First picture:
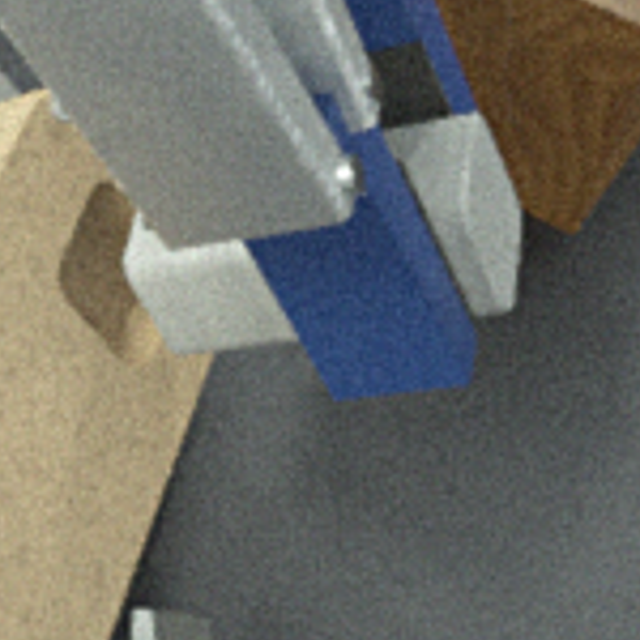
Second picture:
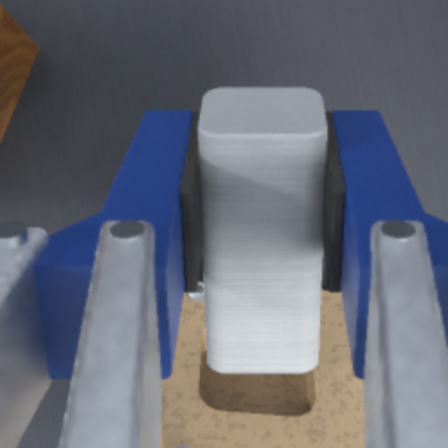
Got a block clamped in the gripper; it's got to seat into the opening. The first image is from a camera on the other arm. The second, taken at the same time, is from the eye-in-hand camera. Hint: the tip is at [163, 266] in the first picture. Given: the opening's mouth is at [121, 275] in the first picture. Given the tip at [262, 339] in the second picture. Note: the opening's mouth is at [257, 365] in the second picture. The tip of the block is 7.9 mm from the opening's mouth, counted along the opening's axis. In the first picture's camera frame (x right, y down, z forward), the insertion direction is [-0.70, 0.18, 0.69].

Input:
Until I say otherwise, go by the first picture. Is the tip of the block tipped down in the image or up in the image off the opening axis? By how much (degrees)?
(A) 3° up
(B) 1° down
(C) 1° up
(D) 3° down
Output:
A
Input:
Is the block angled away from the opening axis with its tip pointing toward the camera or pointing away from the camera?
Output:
toward
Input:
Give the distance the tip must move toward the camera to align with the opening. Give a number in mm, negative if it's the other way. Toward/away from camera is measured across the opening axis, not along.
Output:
0.0
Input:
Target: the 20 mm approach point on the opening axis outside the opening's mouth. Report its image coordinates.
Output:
[231, 250]
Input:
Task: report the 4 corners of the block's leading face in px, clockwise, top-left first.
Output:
[149, 169], [203, 264], [177, 362], [120, 268]
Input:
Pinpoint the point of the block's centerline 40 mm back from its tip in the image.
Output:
[435, 221]
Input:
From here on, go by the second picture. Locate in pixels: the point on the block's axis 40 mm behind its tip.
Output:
[262, 152]
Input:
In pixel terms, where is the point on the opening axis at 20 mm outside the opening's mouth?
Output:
[271, 295]
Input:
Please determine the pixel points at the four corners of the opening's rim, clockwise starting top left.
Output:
[203, 317], [311, 327], [316, 418], [197, 409]
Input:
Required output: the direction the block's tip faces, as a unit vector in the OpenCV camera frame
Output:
[0.00, 0.89, 0.46]
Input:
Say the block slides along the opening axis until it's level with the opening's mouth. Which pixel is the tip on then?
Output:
[257, 365]
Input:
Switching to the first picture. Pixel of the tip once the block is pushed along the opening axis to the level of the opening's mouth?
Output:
[121, 275]
